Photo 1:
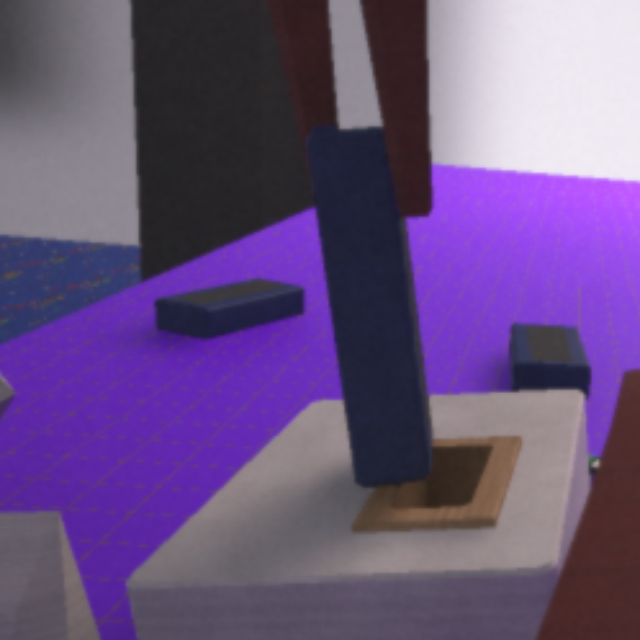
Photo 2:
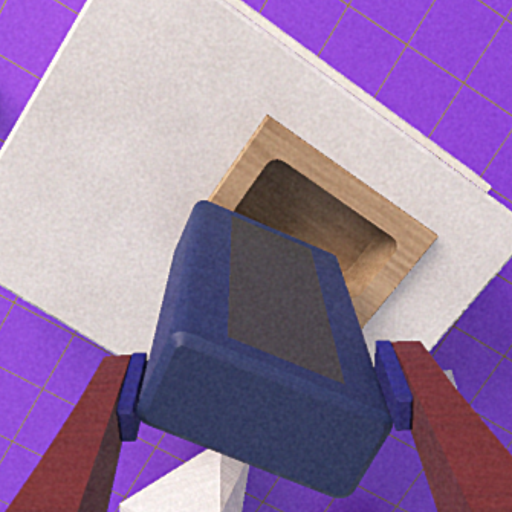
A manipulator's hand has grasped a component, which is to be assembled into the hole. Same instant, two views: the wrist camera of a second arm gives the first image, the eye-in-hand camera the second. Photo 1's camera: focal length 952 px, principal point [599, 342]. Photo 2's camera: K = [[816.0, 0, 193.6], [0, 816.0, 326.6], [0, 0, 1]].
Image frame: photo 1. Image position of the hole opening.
[445, 474]
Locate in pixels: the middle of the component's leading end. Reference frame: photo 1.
[397, 460]
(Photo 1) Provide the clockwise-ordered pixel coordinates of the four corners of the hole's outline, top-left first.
[424, 447], [494, 444], [470, 506], [387, 509]
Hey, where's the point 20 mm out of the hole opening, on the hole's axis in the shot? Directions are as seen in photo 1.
[435, 381]
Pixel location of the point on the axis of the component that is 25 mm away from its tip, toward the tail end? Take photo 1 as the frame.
[382, 347]
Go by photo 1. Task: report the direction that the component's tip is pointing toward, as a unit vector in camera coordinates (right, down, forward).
[0.08, 0.97, 0.22]
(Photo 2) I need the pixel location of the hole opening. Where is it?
[315, 230]
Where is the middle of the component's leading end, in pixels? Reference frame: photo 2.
[255, 257]
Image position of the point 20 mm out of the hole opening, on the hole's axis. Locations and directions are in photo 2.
[329, 261]
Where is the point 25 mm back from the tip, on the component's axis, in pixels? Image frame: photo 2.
[257, 300]
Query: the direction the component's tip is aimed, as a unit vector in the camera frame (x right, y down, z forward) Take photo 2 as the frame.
[0.05, -0.40, 0.92]
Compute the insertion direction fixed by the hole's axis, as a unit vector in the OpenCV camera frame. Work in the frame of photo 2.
[0.01, -0.39, 0.92]
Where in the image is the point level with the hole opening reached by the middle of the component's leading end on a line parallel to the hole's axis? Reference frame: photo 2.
[255, 256]
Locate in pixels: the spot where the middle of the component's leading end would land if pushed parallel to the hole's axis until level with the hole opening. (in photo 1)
[397, 463]
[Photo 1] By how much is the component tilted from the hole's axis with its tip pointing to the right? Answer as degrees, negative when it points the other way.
1
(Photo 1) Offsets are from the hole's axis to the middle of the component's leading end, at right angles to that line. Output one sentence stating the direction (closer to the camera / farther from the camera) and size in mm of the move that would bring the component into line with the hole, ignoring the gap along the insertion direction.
Move it 9.9 mm closer to the camera.
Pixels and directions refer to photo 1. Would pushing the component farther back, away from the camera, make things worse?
Yes
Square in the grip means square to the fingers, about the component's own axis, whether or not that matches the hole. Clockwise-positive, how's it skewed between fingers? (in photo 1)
+27°
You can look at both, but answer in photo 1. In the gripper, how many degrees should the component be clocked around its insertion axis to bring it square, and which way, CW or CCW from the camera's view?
27° CCW
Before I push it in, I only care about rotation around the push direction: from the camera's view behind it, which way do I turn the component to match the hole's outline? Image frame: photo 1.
Clockwise
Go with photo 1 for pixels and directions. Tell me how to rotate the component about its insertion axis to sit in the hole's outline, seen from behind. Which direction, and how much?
Clockwise, 11 degrees
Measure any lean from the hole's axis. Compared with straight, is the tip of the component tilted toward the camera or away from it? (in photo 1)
The tip is tilted 2° toward the camera.
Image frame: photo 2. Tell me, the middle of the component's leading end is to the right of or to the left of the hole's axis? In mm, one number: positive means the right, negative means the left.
-13.6
